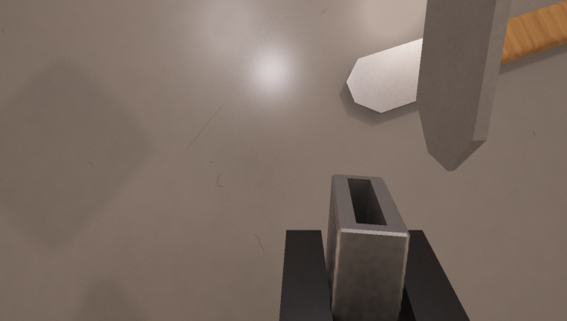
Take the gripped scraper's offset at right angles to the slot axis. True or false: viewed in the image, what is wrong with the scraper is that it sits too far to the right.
True
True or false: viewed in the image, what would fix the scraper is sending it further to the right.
False
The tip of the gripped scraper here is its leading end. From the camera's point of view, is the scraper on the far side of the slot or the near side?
The far side
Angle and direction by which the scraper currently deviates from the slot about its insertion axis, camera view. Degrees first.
10° counterclockwise
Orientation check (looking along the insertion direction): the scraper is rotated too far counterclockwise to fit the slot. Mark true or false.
True
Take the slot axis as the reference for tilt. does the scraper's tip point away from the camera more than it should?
yes
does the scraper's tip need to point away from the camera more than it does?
no
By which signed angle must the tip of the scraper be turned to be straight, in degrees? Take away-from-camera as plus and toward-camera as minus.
-9°
